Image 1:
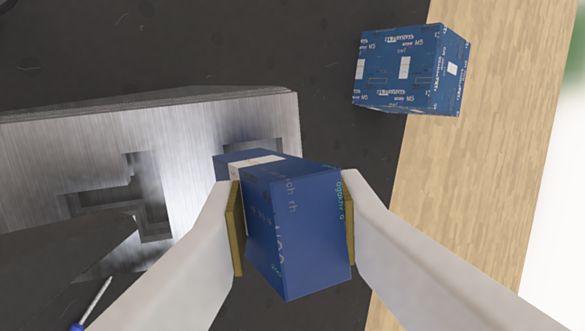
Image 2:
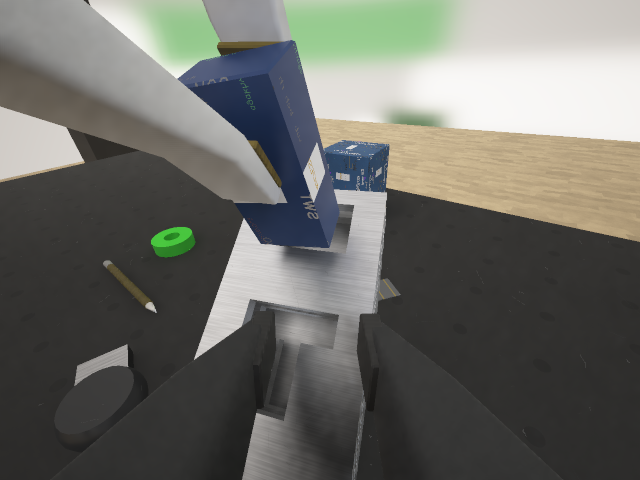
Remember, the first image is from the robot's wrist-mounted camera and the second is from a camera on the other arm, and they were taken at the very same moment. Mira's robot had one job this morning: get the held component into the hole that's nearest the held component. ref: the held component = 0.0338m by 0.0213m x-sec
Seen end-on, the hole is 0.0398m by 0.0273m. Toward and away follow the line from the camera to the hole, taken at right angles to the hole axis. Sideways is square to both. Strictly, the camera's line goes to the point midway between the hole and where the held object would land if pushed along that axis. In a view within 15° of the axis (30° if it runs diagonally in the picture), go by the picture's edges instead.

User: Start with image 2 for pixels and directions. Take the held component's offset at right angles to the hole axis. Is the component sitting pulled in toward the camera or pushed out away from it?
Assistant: Pulled in toward the camera, 5.7 mm.
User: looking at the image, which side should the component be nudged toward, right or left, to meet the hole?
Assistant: right
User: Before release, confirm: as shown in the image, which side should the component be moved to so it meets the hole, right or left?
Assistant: Right
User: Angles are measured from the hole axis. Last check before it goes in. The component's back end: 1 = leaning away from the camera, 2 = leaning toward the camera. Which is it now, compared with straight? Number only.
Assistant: 1
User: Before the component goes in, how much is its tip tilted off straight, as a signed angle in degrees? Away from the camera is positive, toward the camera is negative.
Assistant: -15°
